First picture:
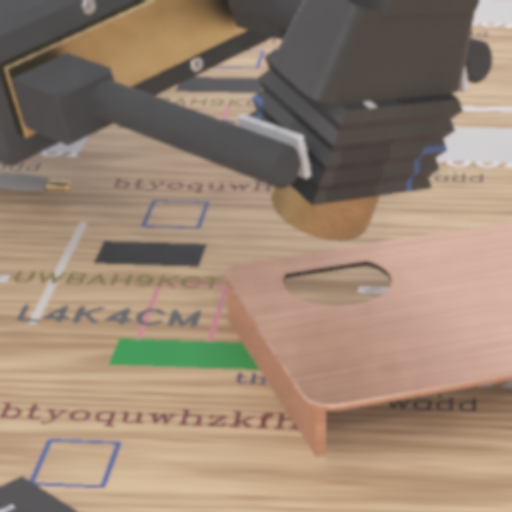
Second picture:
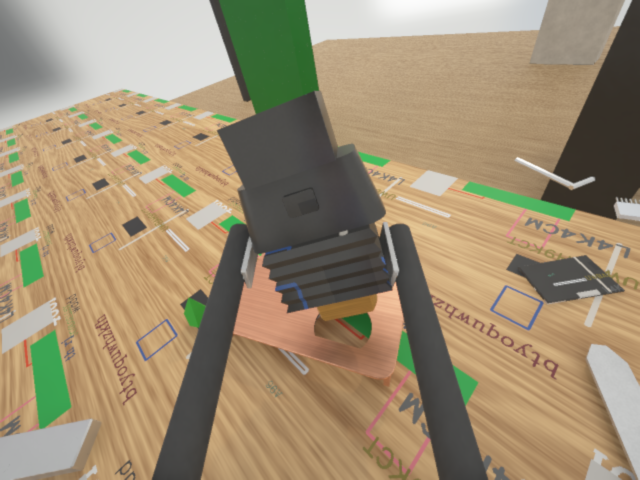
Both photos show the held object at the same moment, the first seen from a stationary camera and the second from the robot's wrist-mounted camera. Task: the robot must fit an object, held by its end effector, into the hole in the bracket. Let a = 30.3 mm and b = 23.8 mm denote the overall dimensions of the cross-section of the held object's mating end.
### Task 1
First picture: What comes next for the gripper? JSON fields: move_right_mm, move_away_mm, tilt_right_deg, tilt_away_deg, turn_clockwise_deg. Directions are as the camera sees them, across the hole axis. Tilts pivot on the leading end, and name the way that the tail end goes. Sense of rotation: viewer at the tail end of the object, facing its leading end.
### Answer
{"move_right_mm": 5.4, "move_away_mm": 2.3, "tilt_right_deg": -18, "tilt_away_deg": 6, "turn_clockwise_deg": 21}
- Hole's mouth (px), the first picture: (337, 280)
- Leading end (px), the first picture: (318, 212)
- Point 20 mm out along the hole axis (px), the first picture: (337, 219)
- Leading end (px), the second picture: (348, 304)
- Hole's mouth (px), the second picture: (342, 325)
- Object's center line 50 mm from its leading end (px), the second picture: (314, 217)
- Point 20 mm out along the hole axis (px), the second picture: (338, 306)
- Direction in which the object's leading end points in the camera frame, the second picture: [0.33, 0.84, 0.42]
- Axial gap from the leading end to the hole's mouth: 0.0233 m
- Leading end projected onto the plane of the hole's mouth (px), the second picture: (352, 327)
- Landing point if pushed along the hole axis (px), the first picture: (319, 284)
